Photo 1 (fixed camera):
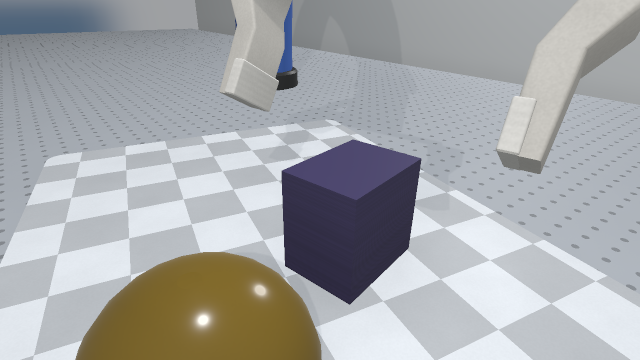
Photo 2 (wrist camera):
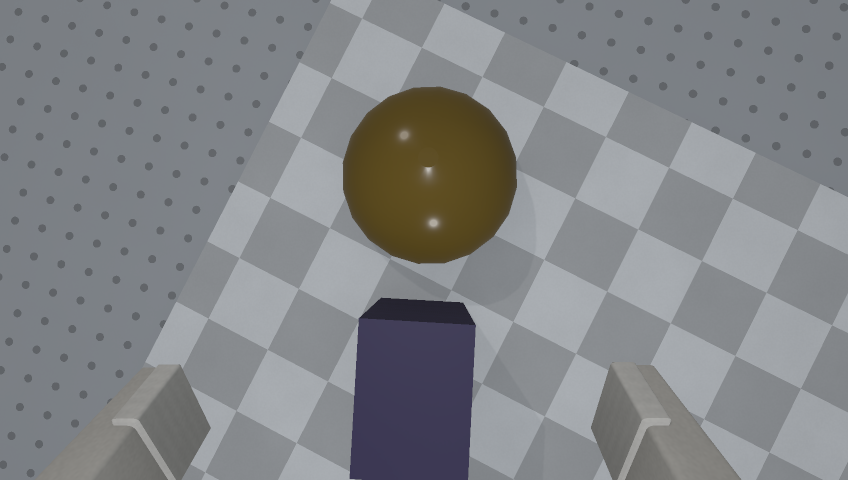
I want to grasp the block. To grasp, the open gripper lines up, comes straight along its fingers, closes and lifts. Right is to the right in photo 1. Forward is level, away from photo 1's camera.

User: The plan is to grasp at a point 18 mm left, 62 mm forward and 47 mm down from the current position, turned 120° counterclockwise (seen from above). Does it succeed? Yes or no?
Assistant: No
